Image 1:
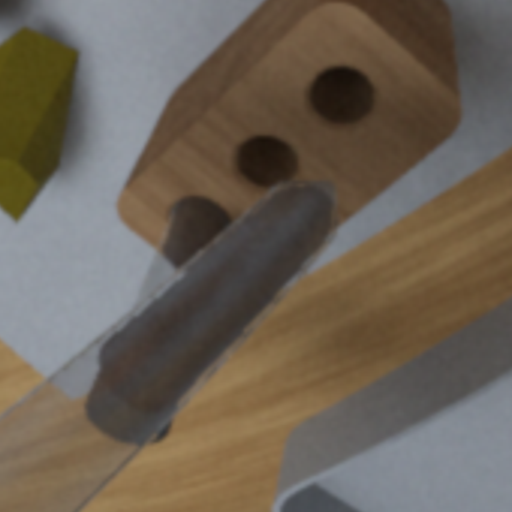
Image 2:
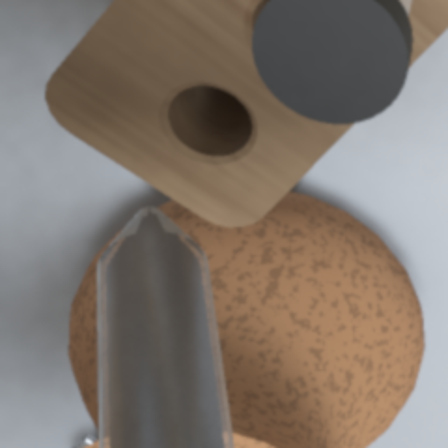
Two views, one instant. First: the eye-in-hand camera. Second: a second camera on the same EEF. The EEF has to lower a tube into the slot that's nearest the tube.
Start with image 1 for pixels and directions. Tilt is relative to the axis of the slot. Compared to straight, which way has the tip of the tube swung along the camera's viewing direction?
Away from the camera
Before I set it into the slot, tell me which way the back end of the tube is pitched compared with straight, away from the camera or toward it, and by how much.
Toward the camera by 8°
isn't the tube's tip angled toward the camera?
no
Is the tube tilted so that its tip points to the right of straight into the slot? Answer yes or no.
yes
